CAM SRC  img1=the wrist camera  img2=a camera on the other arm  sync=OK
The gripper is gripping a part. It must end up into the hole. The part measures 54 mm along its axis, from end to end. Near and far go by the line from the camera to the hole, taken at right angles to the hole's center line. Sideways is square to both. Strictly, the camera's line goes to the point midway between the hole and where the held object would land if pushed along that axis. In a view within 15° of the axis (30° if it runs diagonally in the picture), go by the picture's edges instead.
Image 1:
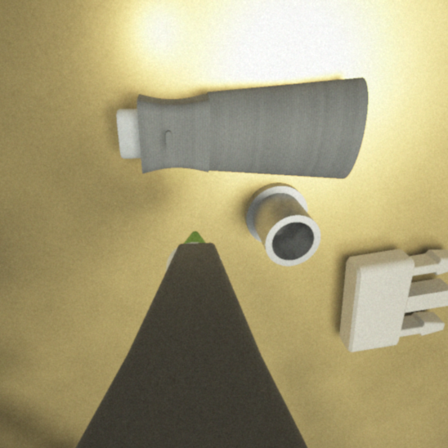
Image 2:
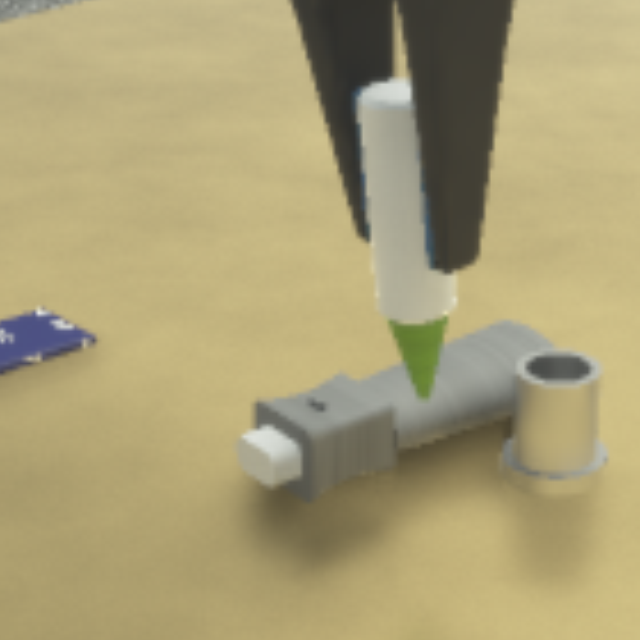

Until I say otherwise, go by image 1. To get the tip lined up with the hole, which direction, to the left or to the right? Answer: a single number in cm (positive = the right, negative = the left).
2.34
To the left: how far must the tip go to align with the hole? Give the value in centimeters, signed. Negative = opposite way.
-2.34
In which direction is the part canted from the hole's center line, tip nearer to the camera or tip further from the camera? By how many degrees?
3° further
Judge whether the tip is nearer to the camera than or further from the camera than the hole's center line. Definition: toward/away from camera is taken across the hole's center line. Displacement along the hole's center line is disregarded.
Nearer
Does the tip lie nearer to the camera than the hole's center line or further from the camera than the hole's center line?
Nearer
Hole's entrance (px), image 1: [293, 241]
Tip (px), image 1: [195, 234]
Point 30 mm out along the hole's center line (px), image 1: [333, 305]
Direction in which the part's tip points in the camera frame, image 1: [0.00, -0.55, 0.83]
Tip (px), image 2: [424, 397]
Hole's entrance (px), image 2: [558, 367]
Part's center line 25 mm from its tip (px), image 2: [413, 263]
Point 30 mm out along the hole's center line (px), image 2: [566, 213]
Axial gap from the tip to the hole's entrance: 0.16 cm
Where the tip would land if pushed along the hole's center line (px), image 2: [424, 405]
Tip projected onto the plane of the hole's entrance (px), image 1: [194, 232]
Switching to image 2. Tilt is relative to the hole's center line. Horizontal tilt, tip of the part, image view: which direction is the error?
Right
